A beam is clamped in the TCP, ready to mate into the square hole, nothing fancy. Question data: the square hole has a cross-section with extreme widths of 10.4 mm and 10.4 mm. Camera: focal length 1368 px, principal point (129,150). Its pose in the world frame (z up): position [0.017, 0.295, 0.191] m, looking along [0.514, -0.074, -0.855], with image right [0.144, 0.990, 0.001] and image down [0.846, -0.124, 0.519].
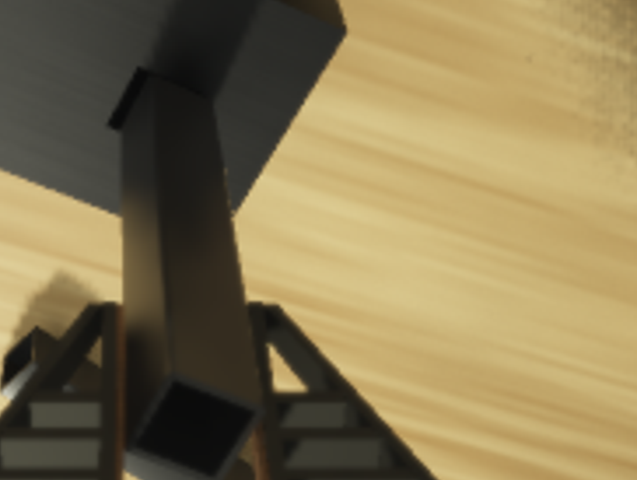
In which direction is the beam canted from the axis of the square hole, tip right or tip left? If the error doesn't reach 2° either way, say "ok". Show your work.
Tip at (166,118)
50 mm back along its center line: (184,317)
If it were straight, that would be at (178,353)
The difference has a component of 7.9 px right
At about 9.51 px/mm, that's 7.9 / 9.51 = 0.8 mm
Its tail end leans asin(0.8 / 50) = 1° that way, so its tip points left
Answer: ok
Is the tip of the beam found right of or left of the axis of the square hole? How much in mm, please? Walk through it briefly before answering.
Tip at (166,118), square hole at (155,110)
Gap along the axis ≈ 0.7 mm
Pushed straight in, it lands at (166,115)
Its miss has a component of 10.8 px right
Scale that way ≈ 7.27 px/mm
Offset = 10.8 / 7.27 = 1.5 mm
Answer: Right, 1.5 mm
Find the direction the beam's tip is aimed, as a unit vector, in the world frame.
[0.09, -0.03, -1.00]
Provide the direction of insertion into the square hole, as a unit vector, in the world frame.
[0.00, 0.00, -1.00]
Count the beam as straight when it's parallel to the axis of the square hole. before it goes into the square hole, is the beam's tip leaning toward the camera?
no
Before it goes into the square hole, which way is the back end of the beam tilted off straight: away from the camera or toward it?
The back end is tilted 5° toward the camera.
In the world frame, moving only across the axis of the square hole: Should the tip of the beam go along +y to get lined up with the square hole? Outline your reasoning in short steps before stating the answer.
Move right ≈ -1.5 mm, along [0.10, 1.00, 0.00]
Move farther from the camera ≈ -0.8 mm, along [1.00, -0.10, 0.00]
y: -1.5 × 1.0 + -0.8 × -0.1 = -1.4 mm
Answer: No
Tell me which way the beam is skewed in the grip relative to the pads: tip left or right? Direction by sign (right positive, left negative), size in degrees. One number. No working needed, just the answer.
-1
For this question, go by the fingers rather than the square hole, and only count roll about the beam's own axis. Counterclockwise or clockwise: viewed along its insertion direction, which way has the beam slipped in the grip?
It has slipped clockwise in the grip.
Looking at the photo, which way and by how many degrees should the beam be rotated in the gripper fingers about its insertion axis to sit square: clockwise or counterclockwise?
counterclockwise, 26°
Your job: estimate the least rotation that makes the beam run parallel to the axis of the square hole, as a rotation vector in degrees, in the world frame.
[1, 5, 0]
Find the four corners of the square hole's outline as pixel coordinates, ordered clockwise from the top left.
(137,66), (206,94), (172,153), (105,126)
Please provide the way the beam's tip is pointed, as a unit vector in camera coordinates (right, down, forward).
[-0.01, -0.44, 0.90]
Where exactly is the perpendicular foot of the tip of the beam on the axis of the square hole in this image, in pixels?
(155,113)
